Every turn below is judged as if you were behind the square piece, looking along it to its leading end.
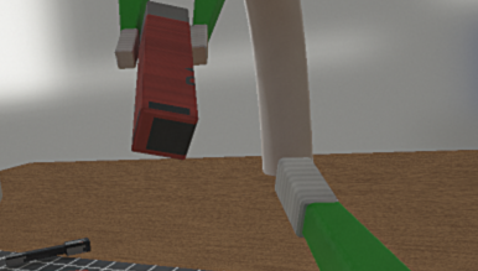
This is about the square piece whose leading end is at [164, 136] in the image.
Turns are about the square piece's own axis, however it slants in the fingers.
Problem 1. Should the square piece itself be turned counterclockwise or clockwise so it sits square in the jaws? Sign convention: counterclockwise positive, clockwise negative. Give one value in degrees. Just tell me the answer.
-19
